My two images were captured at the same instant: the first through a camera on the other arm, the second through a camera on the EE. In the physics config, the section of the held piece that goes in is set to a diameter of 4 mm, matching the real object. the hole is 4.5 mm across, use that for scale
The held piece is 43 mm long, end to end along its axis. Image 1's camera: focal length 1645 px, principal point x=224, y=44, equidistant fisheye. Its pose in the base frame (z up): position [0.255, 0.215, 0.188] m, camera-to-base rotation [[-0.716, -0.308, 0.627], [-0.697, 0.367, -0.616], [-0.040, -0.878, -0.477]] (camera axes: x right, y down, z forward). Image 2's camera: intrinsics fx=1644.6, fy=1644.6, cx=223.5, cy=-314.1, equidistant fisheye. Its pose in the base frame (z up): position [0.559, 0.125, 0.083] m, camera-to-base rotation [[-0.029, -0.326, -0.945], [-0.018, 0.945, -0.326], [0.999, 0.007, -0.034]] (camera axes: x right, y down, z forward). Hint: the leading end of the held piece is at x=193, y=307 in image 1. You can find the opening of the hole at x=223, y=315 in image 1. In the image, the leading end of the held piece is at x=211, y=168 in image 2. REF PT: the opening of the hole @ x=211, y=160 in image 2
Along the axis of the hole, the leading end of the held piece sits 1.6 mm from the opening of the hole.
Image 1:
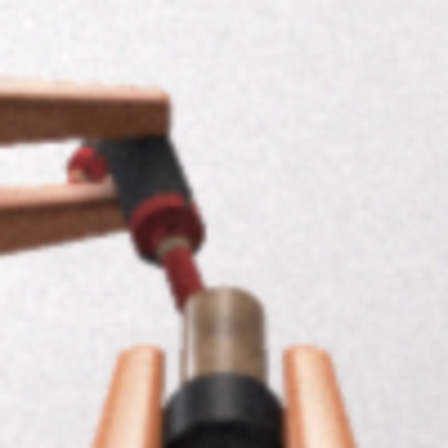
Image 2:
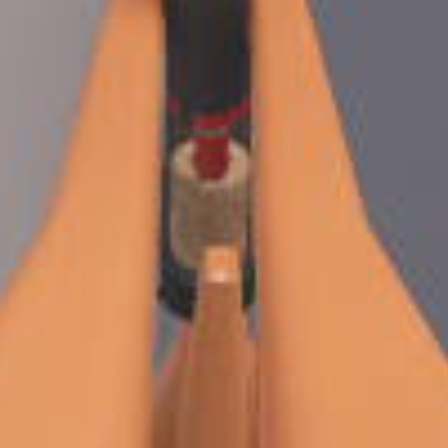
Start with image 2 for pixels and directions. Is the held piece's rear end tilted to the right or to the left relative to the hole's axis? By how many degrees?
Left, 2 degrees
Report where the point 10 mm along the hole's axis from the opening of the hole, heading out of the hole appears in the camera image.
x=213, y=96
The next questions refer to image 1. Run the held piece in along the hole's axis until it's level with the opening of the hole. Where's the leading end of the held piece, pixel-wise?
x=193, y=316
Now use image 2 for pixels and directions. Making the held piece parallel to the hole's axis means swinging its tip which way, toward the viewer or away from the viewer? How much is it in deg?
Toward, 13 degrees
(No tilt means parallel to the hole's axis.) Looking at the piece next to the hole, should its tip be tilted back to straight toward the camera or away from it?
Its tip should be tilted back toward the camera.
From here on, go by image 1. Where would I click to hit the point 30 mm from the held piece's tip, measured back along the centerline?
x=144, y=166
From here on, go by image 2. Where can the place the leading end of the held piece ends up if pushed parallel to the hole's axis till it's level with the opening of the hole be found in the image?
x=211, y=178
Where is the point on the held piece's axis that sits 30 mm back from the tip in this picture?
x=206, y=4
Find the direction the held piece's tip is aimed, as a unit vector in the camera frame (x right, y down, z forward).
[0.01, 0.79, 0.62]
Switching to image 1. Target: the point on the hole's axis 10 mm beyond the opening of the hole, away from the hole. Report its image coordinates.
x=223, y=260
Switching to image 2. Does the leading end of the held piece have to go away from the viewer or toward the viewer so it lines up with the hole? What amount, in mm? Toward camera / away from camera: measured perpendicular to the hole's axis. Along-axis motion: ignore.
Away, 3 mm
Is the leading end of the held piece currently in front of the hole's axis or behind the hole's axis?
In front
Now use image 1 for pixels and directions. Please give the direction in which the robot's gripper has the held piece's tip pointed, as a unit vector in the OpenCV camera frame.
[0.22, 0.46, -0.86]
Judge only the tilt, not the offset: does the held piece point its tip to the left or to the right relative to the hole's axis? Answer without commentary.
Right
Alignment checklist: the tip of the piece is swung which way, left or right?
right
